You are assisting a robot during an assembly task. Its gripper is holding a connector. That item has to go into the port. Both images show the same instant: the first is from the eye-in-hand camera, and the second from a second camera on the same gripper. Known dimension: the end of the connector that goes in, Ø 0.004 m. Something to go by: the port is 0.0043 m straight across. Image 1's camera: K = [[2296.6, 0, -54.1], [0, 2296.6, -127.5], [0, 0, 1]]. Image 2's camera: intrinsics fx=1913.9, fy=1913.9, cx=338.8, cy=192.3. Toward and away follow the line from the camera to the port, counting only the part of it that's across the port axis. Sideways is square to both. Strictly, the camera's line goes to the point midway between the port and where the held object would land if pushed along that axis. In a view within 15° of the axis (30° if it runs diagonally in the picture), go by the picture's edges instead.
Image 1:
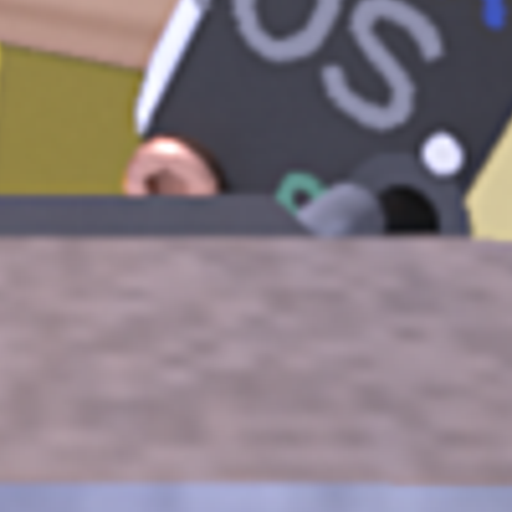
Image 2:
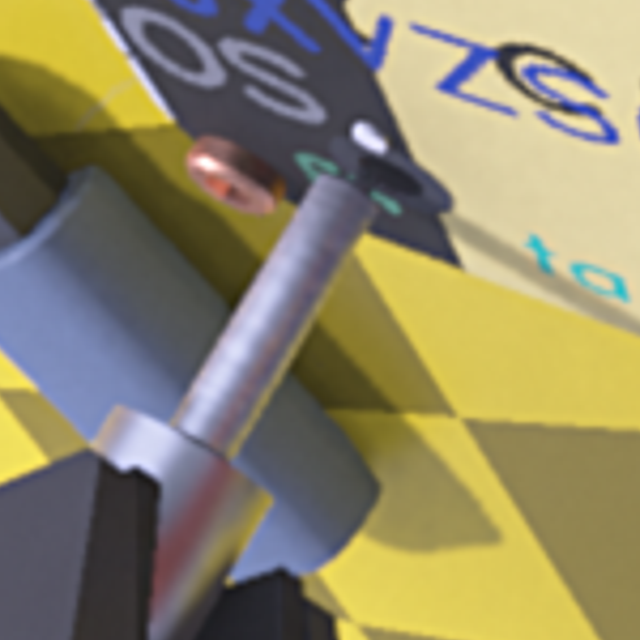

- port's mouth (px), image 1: (406, 218)
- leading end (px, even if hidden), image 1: (357, 214)
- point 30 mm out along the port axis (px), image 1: (168, 433)
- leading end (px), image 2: (353, 185)
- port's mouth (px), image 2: (392, 175)
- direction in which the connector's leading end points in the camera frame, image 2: [0.49, -0.83, 0.26]
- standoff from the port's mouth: 1.0 mm
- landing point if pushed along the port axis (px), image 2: (360, 171)
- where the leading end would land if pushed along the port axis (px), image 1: (364, 208)
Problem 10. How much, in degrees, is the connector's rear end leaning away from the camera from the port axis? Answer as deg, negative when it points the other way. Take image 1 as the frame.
+2.7
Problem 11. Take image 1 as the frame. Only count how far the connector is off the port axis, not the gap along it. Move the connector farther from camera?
No
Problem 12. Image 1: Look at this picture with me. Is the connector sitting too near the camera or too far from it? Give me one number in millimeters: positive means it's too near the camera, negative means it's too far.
-1.7 mm
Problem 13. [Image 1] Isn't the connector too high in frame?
Yes
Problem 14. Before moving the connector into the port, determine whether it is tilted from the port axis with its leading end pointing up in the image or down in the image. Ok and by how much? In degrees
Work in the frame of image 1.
2.9° down
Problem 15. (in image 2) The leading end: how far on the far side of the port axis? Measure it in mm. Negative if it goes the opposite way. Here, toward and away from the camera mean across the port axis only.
+2.0
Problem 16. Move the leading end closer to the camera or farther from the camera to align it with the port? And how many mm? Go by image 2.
2.0 mm closer
